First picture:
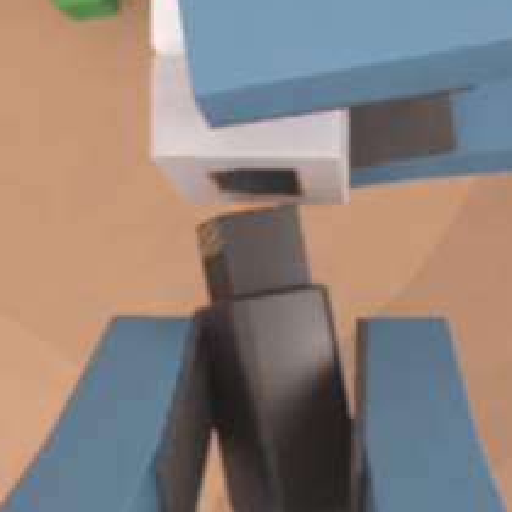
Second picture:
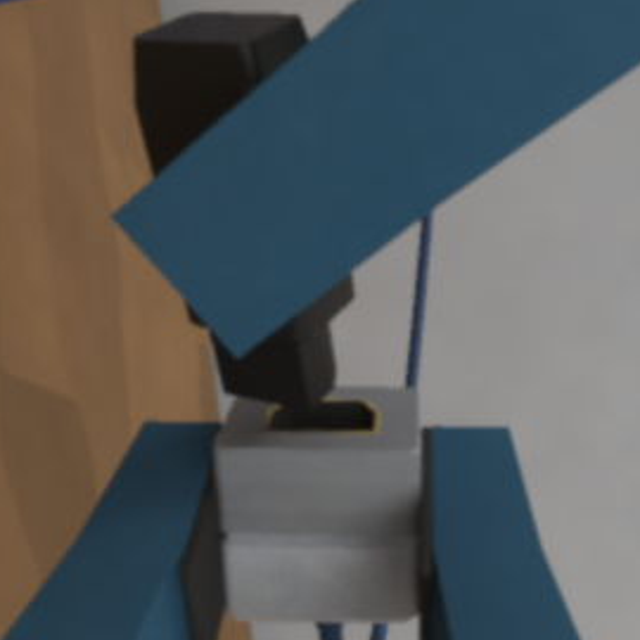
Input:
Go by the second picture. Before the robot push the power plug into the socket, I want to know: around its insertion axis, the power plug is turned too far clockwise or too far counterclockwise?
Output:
Too far clockwise
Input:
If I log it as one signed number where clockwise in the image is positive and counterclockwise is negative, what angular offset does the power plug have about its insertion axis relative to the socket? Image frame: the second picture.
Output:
27°
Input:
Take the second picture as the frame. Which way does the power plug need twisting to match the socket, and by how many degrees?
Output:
Counterclockwise, 27°
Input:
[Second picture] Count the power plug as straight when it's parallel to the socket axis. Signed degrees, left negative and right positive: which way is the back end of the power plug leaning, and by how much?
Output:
-7°
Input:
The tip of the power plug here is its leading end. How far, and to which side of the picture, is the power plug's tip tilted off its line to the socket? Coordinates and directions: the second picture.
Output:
7° to the right
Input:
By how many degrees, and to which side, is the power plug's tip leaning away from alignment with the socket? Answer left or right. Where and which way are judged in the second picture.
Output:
7 degrees, right
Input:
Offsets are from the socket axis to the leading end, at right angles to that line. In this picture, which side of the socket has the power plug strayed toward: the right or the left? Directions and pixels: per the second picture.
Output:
It has strayed toward the left.
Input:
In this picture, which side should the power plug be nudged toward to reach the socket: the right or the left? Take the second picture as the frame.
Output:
It should be nudged toward the right.
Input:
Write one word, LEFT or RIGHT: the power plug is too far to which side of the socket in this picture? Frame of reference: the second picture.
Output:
LEFT
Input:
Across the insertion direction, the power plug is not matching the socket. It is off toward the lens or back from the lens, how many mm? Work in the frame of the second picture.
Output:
Back from the lens, 3 mm.
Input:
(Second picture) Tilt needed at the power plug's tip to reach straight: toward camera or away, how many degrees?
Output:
Toward, 10°
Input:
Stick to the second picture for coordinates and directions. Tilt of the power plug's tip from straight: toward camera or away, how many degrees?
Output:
Away, 10°
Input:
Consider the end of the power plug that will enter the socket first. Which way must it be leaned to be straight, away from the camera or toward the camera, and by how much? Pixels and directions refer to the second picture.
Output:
Toward the camera, 10°
